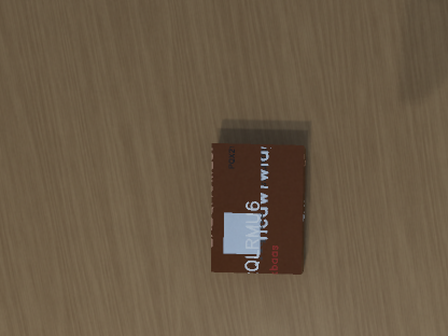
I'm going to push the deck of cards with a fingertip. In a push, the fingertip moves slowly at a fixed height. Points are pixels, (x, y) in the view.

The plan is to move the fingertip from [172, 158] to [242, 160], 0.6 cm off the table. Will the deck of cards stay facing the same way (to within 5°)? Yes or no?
No
